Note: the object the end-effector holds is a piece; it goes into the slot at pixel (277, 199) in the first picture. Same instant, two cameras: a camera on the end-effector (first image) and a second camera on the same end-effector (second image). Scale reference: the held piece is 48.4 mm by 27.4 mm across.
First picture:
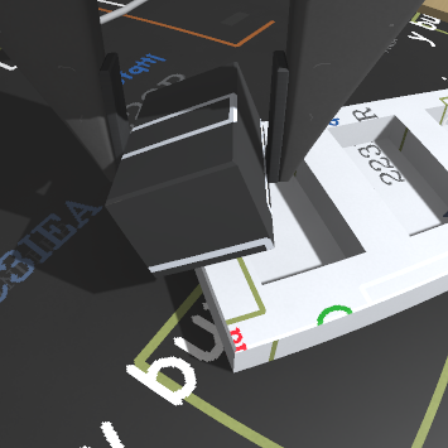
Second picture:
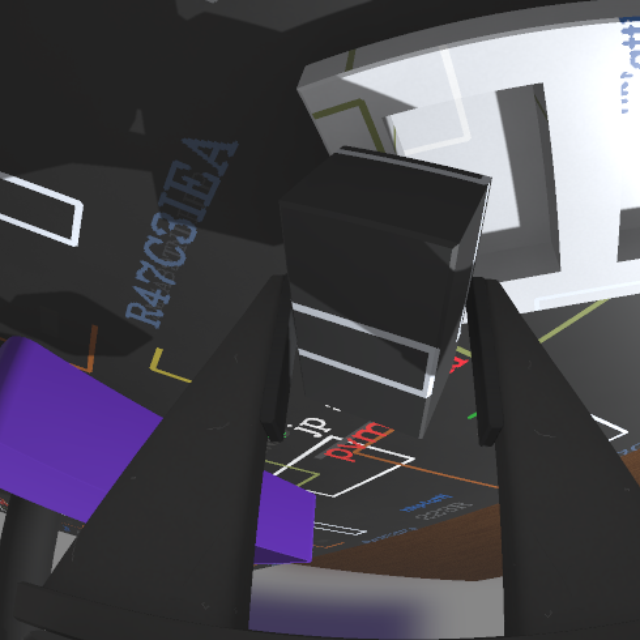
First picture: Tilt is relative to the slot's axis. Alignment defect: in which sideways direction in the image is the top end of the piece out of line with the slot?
Left

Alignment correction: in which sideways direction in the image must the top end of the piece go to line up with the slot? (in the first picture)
Right

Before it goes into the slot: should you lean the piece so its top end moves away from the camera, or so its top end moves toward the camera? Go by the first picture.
toward

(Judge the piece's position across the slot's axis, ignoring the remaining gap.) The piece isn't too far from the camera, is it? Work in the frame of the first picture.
No, it isn't.

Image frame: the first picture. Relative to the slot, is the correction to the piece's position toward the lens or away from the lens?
Away from the lens

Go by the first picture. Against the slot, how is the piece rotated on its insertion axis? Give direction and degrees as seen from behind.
Clockwise 18.8°

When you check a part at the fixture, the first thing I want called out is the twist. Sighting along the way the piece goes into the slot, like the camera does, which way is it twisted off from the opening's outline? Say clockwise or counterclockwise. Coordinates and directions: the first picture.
clockwise

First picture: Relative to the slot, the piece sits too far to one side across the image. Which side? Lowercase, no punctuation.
left
